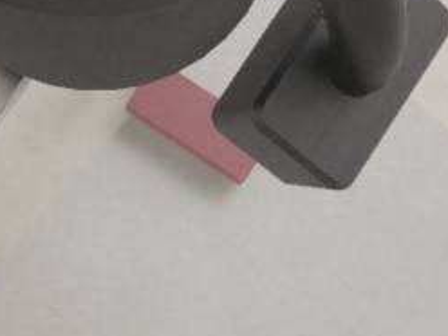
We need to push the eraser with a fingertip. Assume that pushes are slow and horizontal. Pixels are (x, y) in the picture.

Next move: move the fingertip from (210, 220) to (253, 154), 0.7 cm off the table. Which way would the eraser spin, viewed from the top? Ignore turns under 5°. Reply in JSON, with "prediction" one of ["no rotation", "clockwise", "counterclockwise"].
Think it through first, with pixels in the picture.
In the picture, it goes mostly up.
The center of mass is at (198, 122).
The push's line passes right of the center of mass.
Pushing up, right of the center of mass, turns it counterclockwise.
Answer: {"prediction": "counterclockwise"}
